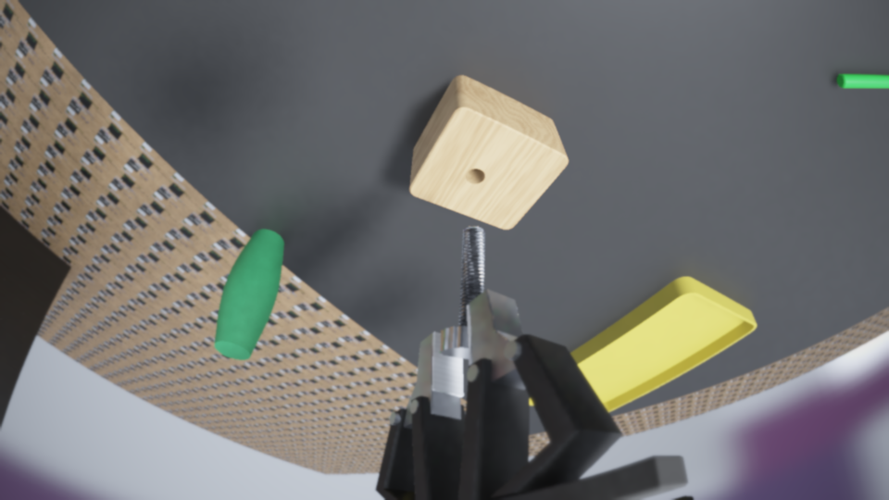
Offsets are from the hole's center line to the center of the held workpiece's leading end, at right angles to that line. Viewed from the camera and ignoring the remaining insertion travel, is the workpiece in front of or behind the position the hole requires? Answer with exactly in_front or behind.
in_front

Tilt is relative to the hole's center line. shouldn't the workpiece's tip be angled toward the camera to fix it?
no

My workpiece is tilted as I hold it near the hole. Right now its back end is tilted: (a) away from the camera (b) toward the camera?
a

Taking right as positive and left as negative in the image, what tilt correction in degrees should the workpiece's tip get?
-5°

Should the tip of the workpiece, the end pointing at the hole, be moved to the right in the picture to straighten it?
No

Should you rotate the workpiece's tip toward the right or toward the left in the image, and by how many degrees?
Toward the left, 5°

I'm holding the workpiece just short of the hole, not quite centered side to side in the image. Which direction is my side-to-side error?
Leftward.

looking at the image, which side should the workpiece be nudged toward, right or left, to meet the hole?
right

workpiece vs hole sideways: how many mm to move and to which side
2.2 mm, right
